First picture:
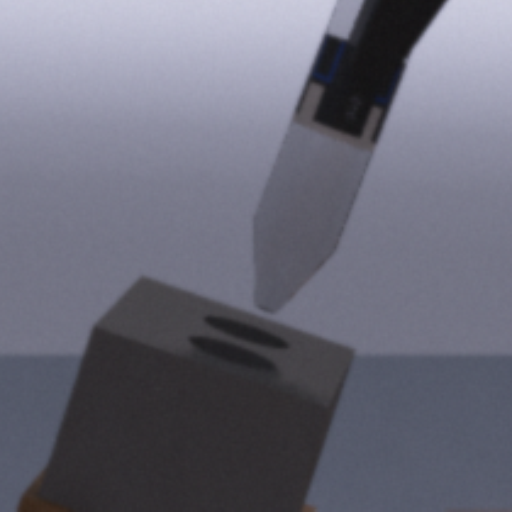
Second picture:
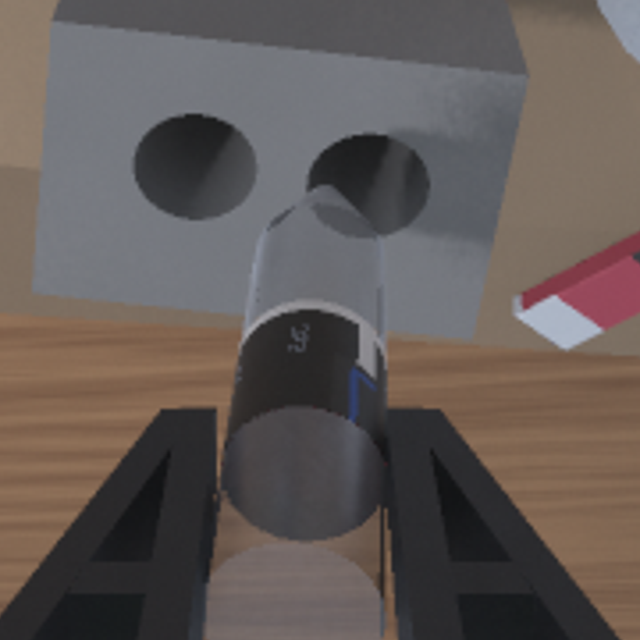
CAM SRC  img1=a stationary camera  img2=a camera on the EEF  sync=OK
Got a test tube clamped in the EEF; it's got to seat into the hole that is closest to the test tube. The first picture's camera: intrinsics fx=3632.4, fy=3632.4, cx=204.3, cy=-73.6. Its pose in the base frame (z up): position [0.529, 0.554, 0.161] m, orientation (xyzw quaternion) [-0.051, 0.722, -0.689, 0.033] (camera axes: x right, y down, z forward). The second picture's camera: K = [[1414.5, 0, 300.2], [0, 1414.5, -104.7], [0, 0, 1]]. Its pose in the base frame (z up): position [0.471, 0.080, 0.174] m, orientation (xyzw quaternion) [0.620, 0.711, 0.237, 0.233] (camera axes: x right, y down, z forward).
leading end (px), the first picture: (265, 309)
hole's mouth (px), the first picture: (232, 352)
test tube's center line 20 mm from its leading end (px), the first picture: (321, 164)
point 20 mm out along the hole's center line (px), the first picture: (281, 205)
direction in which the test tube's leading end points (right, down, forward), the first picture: [-0.36, 0.93, 0.02]
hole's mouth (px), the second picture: (368, 187)
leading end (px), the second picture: (325, 198)
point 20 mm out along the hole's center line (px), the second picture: (378, 321)
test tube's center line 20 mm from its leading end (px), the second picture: (314, 331)
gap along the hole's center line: 5.9 mm
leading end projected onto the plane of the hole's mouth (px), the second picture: (324, 163)
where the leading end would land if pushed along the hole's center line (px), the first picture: (251, 352)

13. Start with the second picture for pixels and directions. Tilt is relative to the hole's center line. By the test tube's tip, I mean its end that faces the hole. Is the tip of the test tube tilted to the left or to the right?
The tip is tilted to the right.

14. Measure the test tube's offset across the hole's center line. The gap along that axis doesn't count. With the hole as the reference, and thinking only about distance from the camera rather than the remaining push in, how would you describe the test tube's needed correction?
Further from the camera

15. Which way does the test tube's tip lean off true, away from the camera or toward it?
Away

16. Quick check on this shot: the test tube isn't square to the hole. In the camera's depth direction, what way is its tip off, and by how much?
Away from the camera, 3°

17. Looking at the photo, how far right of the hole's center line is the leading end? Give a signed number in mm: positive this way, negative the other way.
-4.1

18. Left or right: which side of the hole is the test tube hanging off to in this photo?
left
